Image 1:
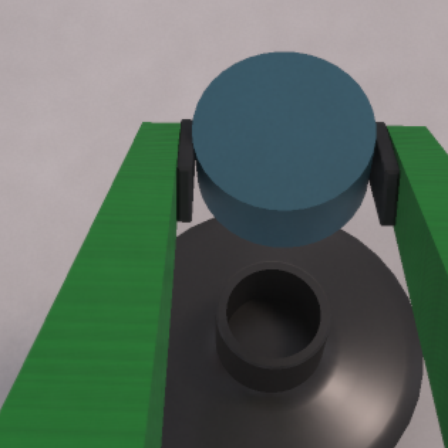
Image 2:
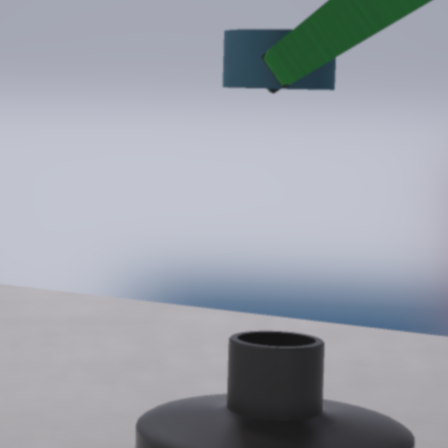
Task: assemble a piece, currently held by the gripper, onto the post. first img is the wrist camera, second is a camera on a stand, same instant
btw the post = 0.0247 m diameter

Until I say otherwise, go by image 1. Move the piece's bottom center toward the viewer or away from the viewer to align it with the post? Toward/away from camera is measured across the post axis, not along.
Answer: toward
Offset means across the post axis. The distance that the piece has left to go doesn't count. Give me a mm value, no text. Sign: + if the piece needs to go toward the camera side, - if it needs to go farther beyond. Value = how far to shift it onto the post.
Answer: 1.5
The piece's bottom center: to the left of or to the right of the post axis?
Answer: left
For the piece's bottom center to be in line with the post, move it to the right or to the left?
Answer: right
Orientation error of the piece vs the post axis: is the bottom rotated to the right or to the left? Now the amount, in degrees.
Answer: 2.7° right
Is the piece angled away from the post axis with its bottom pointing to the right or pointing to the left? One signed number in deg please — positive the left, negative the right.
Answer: -2.7
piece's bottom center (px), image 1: [282, 169]
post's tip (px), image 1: [273, 312]
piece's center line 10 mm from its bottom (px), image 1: [282, 141]
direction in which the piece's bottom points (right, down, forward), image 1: [0.10, 0.48, 0.87]
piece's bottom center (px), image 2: [278, 89]
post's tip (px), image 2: [276, 338]
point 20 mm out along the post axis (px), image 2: [278, 261]
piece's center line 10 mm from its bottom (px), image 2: [279, 49]
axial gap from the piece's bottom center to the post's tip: 64.0 mm
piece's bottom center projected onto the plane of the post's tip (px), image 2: [270, 340]
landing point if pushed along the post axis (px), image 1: [265, 305]
